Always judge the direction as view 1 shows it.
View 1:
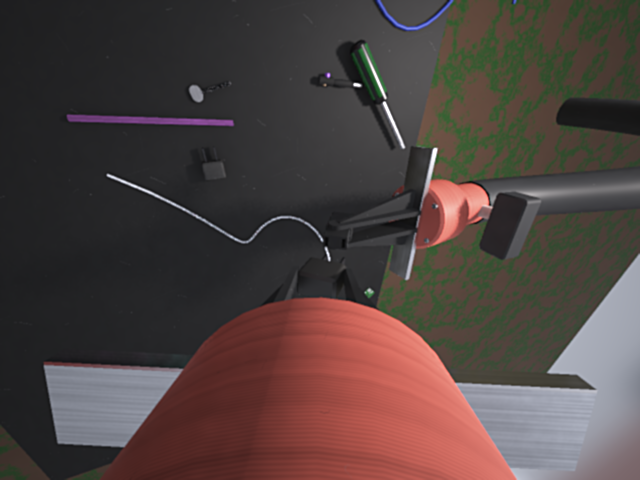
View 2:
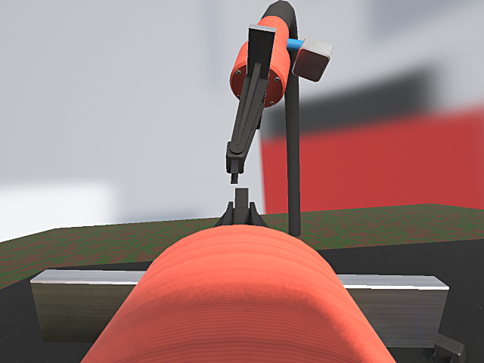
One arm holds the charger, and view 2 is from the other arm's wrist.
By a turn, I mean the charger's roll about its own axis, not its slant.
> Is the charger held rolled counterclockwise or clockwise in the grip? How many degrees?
0 deg
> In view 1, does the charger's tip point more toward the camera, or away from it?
away
